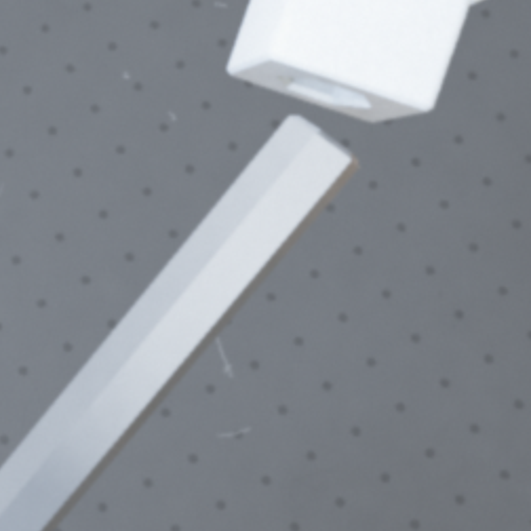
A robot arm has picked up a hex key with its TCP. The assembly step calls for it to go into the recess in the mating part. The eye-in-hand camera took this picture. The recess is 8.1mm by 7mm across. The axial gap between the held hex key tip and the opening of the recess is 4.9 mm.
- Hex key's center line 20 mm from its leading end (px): [184, 310]
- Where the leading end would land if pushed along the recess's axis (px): [345, 86]
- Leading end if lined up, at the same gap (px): [306, 141]

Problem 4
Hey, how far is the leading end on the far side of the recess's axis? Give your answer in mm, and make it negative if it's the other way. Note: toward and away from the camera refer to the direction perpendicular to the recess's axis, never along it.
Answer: -5

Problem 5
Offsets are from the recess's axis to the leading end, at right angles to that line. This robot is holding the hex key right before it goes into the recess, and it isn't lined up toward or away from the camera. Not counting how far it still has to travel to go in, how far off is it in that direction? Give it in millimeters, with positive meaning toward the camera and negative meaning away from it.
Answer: +5 mm

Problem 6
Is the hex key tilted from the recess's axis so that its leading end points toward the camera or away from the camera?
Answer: Toward

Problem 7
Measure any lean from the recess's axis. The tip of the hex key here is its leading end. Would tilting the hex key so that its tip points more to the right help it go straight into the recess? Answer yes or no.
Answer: no

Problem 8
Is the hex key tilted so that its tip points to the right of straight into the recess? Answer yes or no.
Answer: yes
